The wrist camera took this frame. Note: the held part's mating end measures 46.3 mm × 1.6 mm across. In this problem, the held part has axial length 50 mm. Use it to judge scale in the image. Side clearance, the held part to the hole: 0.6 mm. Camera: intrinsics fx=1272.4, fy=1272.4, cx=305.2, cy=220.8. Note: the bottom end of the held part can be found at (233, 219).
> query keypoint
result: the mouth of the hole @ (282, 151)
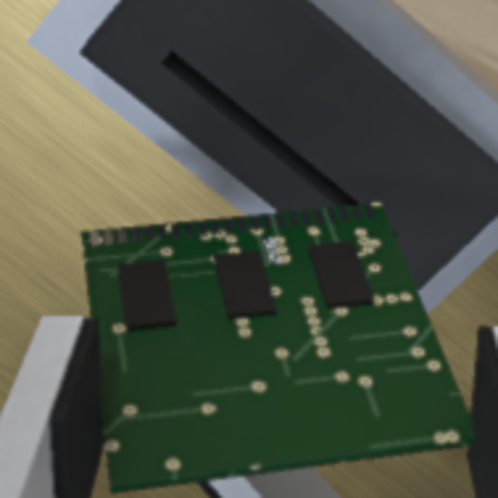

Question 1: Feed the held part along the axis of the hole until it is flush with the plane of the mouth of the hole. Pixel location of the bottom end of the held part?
(241, 184)

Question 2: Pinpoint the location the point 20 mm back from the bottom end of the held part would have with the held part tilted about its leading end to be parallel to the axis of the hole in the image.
(219, 282)

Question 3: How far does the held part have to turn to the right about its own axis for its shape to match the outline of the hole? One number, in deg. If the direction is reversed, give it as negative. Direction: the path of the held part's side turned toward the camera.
39

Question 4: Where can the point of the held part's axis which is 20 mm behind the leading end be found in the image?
(256, 305)

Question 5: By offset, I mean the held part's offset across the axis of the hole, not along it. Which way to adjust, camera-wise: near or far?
Near.

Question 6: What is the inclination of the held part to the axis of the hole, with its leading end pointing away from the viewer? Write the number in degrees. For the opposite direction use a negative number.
-10

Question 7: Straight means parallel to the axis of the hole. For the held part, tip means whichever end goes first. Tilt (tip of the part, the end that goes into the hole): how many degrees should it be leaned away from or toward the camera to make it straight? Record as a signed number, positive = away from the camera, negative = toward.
10°

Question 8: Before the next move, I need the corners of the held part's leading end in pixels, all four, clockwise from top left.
(83, 230), (377, 202), (377, 210), (83, 238)

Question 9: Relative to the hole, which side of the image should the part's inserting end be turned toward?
Right

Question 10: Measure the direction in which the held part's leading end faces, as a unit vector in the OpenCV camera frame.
[-0.21, -0.61, 0.77]

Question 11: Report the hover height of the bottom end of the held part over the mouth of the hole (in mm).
13.3
